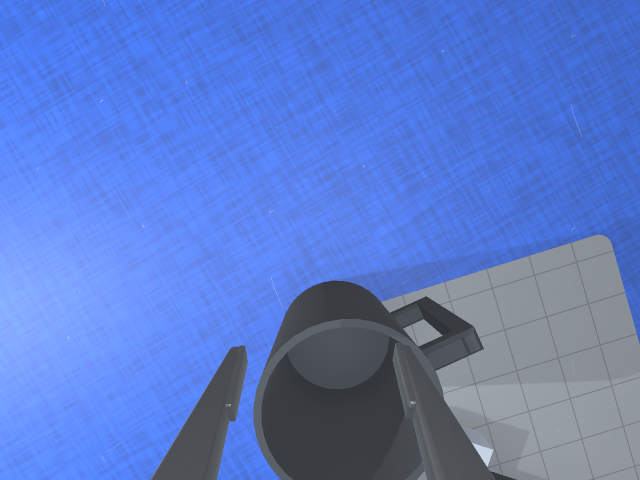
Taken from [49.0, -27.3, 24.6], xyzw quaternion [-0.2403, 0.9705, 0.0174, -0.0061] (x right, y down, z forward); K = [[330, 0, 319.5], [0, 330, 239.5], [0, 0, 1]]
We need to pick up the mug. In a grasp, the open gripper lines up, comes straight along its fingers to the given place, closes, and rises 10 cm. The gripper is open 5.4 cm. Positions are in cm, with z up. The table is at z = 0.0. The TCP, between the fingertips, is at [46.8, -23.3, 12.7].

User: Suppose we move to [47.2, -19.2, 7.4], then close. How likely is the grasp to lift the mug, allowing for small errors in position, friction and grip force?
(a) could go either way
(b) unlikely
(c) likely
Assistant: c
